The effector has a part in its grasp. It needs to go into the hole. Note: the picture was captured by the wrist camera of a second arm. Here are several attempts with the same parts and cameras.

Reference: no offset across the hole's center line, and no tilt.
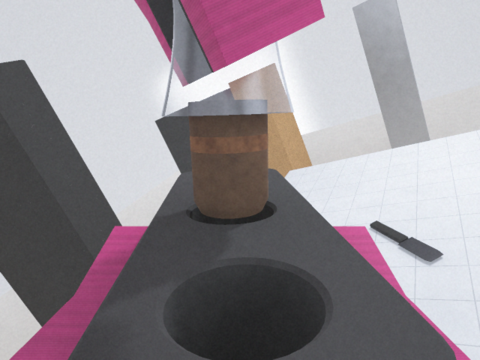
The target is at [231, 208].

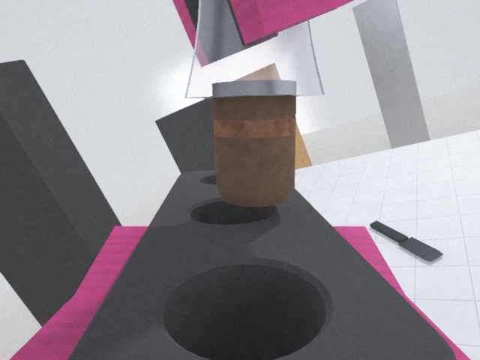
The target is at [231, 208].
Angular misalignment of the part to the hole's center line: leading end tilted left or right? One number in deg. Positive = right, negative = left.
0

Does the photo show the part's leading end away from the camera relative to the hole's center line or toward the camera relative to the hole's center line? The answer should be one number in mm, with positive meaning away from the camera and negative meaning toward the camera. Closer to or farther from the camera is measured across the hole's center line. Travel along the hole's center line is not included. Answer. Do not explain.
-3

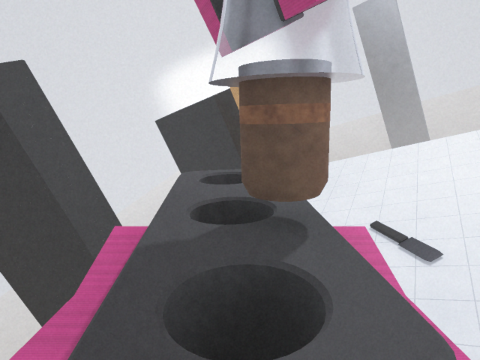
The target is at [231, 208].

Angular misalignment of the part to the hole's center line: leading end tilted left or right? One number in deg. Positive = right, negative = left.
0

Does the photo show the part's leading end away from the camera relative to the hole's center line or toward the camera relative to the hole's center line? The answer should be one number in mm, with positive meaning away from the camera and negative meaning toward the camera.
-9

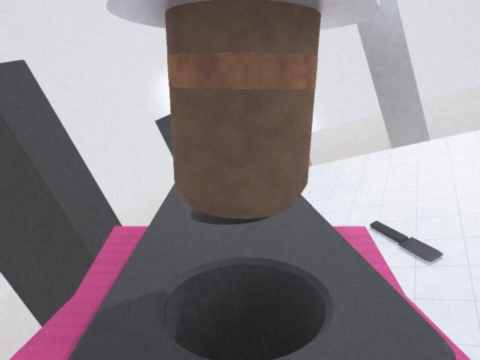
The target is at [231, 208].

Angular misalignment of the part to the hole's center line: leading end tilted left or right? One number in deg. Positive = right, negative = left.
-2

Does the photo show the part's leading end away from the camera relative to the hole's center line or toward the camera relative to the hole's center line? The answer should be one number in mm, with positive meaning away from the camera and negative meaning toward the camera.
-33

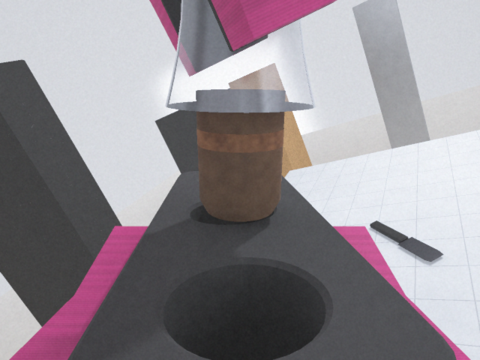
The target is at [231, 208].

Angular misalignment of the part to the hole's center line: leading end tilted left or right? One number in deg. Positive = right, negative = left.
-2

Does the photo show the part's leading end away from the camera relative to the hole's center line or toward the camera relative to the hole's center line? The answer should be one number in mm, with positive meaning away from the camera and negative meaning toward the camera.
-6

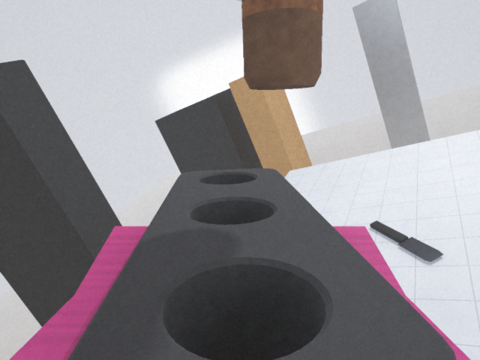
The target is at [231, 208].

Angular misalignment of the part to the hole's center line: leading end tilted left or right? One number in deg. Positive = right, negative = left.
0

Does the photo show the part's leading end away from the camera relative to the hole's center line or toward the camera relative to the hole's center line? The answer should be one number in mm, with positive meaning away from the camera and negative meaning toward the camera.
5

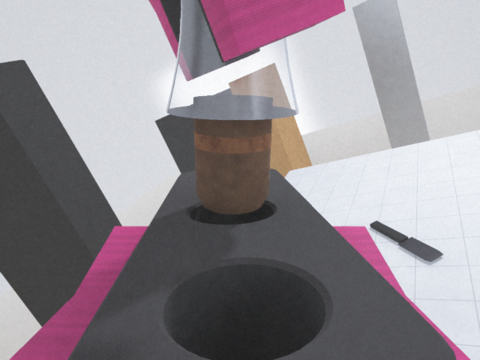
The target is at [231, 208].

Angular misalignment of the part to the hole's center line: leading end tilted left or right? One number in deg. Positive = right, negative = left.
-2

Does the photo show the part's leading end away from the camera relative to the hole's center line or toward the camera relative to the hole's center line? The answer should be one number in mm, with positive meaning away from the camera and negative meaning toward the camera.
3

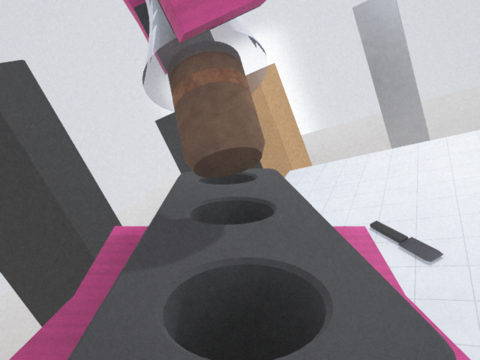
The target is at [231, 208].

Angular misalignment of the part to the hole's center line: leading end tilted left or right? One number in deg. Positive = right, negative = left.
11

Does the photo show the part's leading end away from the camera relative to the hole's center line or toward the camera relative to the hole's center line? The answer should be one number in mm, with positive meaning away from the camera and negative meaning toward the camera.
-7
